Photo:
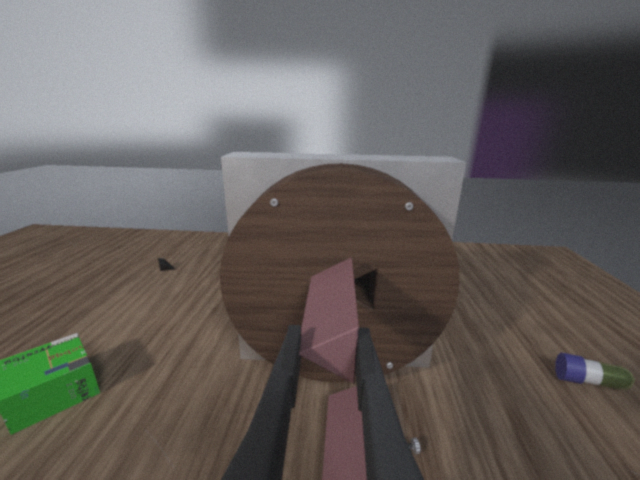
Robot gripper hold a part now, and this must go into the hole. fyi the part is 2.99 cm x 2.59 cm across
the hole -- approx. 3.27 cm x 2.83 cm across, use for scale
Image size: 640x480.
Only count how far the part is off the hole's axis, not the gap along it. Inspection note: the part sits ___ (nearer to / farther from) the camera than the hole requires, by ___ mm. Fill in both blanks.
Nearer to, 17.2 mm
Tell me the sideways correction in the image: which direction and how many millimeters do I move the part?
Right, 16.1 mm
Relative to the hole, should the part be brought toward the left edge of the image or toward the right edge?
It should be brought toward the right edge.
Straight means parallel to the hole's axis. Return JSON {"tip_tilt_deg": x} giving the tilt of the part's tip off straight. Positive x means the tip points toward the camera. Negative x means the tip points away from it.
{"tip_tilt_deg": -3}
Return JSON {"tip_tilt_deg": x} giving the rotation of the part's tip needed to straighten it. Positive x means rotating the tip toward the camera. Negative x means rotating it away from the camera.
{"tip_tilt_deg": 3}
